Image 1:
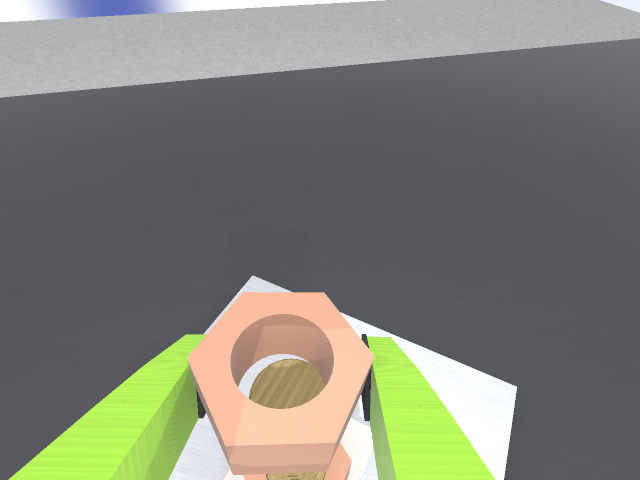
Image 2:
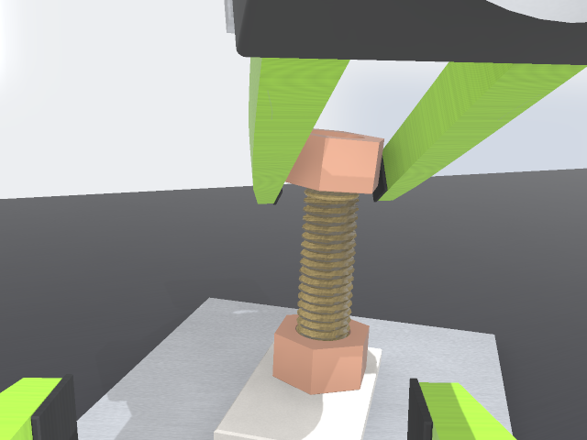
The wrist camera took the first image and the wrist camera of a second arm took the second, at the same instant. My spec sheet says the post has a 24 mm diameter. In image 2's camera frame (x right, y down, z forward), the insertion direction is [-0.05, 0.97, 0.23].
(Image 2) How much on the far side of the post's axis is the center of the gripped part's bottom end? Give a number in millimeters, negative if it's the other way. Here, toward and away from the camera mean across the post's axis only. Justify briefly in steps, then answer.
Image 2: bottom at (328, 183), post at (331, 190)
Image 1: bottom at (281, 394), post at (289, 394)
Let g be the gap along the axis, d the offset away from image 2's camera, and s the offset to the right in image 2
s ≈ -1.4 mm
In image 2 it looks 3.0 mm out along the axis: 0.98 g + 0.18 d = 3.0
In image 1 it looks 0.4 mm out along the axis: 0.41 g + 0.82 d - 0.4 s = 0.4
Solving: g = 3.4 mm, d = -1.9 mm
Answer: -1.9

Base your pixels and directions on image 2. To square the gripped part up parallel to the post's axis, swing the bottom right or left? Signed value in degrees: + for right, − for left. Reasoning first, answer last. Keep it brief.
Bottom at (328, 183)
20 mm back along its center line: (335, 135)
If it were straight, that would be at (331, 135)
The difference has a component of 3.2 px right
At about 2.46 px/mm, that's 3.2 / 2.46 = 1.3 mm
Its tail end leans asin(1.3 / 20) = 4° that way, so its bottom points left
Answer: 4

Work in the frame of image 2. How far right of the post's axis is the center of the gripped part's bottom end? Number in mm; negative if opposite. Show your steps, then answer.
Bottom at (328, 183), post at (331, 190)
Gap along the axis ≈ 3.5 mm
Pushed straight on, it lands at (328, 191)
Its miss has a component of 3.3 px left
Scale that way ≈ 2.4 px/mm
Offset = 3.3 / 2.4 = 1.4 mm
Answer: -1.4

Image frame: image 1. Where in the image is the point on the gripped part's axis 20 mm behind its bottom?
(282, 357)

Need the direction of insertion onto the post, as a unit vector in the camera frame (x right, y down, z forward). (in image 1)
[-0.01, 0.72, 0.70]

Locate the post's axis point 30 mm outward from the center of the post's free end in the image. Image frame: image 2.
(336, 118)

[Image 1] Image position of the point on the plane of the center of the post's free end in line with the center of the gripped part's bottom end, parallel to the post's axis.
(282, 399)

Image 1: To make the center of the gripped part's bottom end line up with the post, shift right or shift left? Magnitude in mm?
right, 2.1 mm
